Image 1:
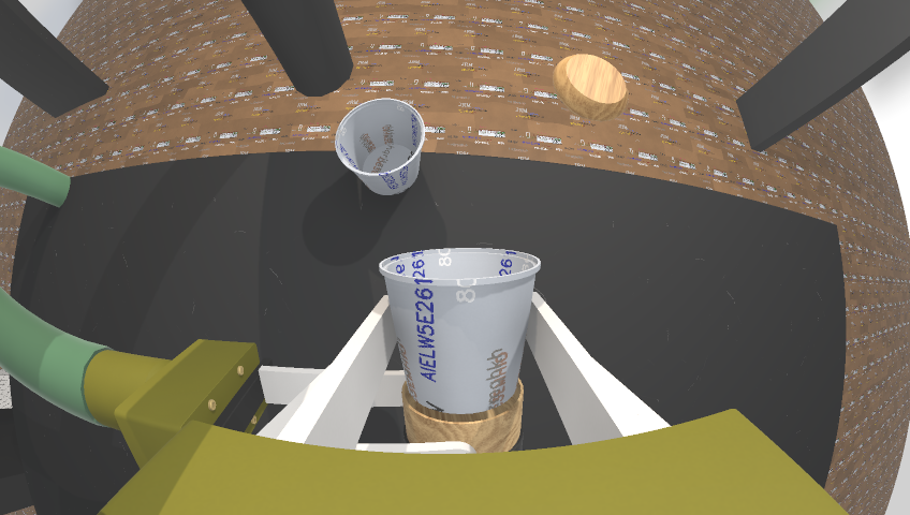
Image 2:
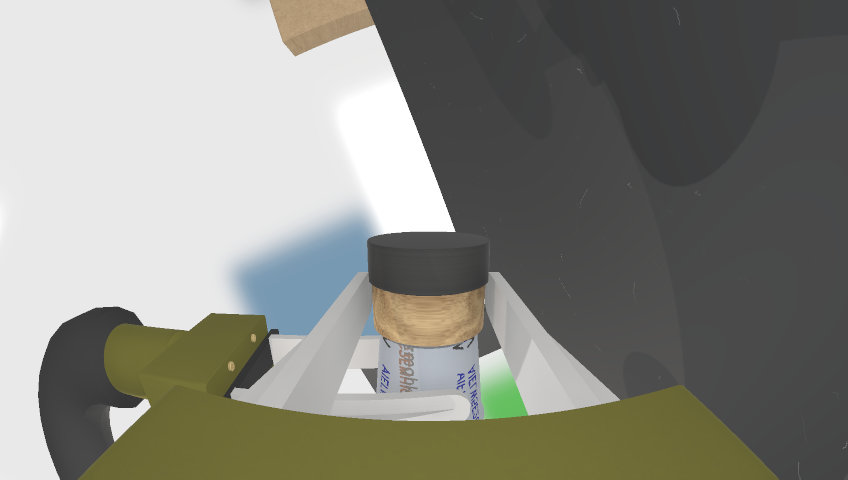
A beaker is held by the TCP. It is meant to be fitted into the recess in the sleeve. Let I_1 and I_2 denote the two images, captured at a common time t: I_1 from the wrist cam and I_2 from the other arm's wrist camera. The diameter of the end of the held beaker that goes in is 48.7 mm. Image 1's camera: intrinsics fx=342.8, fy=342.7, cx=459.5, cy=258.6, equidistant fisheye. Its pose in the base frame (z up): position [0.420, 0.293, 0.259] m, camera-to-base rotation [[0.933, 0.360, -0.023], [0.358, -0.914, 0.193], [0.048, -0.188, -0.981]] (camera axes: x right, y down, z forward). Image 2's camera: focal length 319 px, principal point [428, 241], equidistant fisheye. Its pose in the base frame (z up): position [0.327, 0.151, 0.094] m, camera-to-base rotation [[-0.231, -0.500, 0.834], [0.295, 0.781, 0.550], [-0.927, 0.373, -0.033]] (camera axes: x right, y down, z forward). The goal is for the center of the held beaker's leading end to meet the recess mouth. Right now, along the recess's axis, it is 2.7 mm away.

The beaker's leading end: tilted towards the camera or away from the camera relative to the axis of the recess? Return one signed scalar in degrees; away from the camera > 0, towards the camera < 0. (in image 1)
0

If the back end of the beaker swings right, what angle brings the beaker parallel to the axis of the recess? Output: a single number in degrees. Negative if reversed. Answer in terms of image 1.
0
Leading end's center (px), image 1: [462, 382]
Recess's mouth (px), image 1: [462, 387]
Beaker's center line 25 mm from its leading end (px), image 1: [461, 331]
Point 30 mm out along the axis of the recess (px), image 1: [461, 326]
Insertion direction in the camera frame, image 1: [0.02, 0.98, 0.18]
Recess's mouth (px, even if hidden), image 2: [428, 321]
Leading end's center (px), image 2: [428, 326]
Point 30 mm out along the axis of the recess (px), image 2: [428, 371]
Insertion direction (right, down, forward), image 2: [0.00, -0.99, -0.15]
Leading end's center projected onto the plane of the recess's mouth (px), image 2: [428, 321]
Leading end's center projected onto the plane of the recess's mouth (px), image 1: [462, 387]
